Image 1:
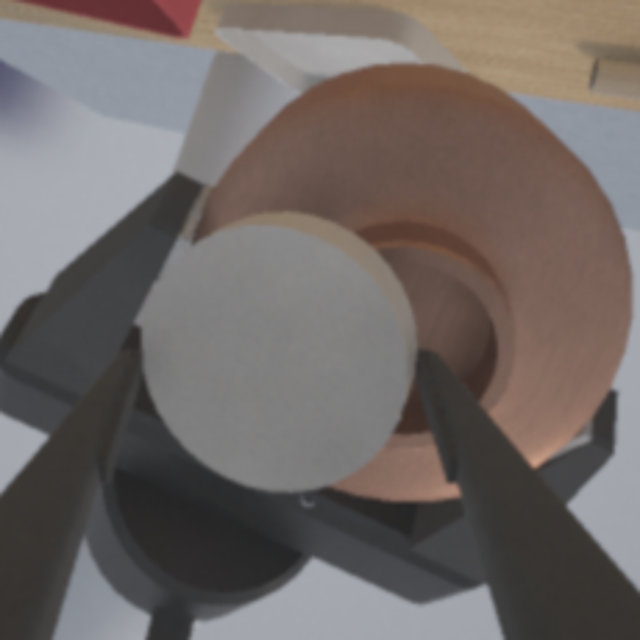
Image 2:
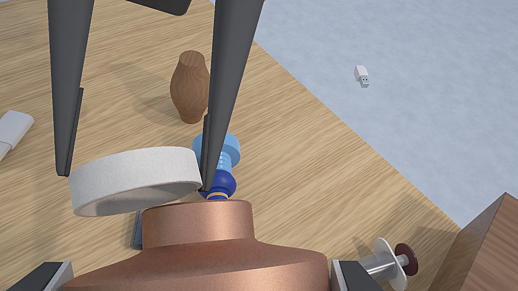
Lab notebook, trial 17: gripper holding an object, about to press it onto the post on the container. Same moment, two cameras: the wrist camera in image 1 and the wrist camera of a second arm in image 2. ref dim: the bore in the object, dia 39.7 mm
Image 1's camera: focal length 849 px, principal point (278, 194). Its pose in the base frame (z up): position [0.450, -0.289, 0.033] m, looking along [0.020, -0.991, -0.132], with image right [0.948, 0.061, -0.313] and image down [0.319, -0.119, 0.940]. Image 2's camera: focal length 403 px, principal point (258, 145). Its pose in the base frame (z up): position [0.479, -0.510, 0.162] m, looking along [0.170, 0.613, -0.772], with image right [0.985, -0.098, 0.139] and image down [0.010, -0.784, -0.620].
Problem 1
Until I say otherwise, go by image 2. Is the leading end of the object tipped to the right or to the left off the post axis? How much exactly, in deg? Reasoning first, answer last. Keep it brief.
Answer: Leading end at (141, 200)
10 mm back along its center line: (135, 172)
If it were straight, that would be at (140, 172)
The difference has a component of 4.8 px to the left
At about 2.93 px/mm, that's 4.8 / 2.93 = 1.6 mm
Its tail end leans asin(1.6 / 10) = 9° that way, so its leading end points to the right
=> 9° right
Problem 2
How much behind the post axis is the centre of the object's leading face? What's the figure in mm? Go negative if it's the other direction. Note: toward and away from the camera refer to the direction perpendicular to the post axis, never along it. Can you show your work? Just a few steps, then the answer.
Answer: Image 2: leading end at (141, 200), post at (197, 207)
Image 1: leading end at (288, 337), post at (402, 350)
Let g be the gap along the axis, d the offset away from image 2's camera, and s the offset to the right in image 2
s ≈ -19.4 mm
In image 2 it looks 4.2 mm out along the axis: 0.99 g - 0.11 d - 0.01 s = 4.2
In image 1 it looks -2.2 mm out along the axis: 0.41 g - 0.86 d + 0.3 s = -2.2
Solving: g = 3.8 mm, d = -2.4 mm
=> -2.4
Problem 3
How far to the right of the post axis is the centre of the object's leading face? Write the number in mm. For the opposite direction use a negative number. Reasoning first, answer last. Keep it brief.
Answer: Leading end at (141, 200), post at (197, 207)
Gap along the axis ≈ 3.8 mm
Pushed straight on, it lands at (141, 210)
Its miss has a component of 56.1 px to the left
Scale that way ≈ 2.88 px/mm
Offset = 56.1 / 2.88 = 19.5 mm
=> -19.5
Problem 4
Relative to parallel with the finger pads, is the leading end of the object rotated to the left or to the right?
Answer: right
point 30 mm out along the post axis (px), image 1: (404, 441)
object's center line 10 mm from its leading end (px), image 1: (272, 357)
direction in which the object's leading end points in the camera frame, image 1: [0.28, -0.16, 0.95]
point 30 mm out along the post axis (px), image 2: (192, 128)
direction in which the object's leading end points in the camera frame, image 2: [0.27, 0.93, -0.24]
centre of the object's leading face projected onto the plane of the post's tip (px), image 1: (291, 328)
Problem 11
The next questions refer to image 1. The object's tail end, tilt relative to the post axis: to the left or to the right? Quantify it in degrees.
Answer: 9° left
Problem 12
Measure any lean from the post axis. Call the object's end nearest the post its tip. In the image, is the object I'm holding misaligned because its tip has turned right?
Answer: Yes
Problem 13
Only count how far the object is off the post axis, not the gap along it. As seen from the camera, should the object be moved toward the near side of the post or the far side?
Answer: far
